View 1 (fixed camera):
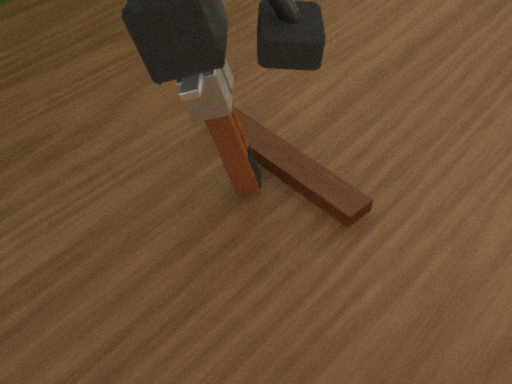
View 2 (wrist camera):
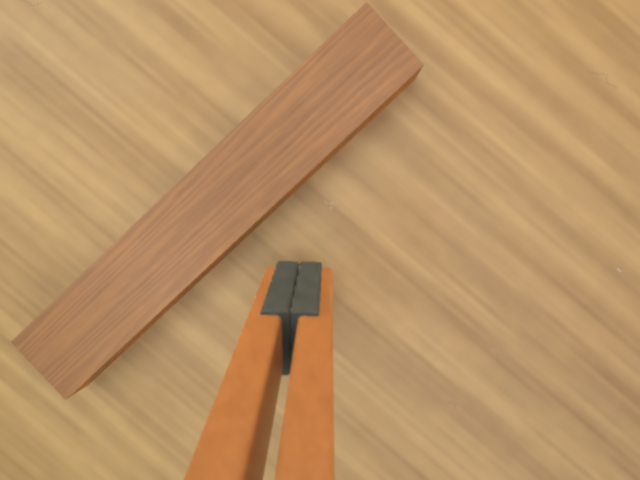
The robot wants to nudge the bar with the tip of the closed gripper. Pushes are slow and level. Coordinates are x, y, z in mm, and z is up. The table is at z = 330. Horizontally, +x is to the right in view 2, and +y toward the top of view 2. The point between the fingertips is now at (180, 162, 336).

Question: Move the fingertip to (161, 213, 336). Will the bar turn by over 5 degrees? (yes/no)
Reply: yes
